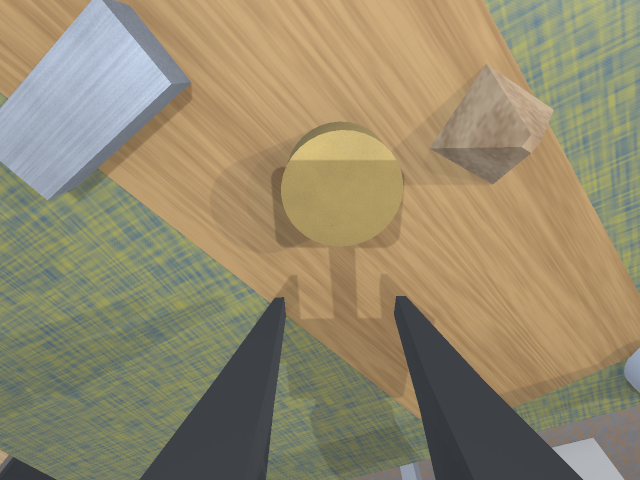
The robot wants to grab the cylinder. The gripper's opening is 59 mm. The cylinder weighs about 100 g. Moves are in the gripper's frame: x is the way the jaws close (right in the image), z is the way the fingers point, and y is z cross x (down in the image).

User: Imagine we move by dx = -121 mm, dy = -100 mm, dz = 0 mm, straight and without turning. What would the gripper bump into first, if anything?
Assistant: Nothing

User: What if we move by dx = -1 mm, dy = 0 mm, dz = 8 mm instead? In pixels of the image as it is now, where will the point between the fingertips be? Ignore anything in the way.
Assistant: (336, 295)

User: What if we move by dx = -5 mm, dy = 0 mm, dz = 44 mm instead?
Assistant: (329, 260)

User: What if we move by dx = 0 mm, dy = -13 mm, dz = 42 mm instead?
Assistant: (336, 245)
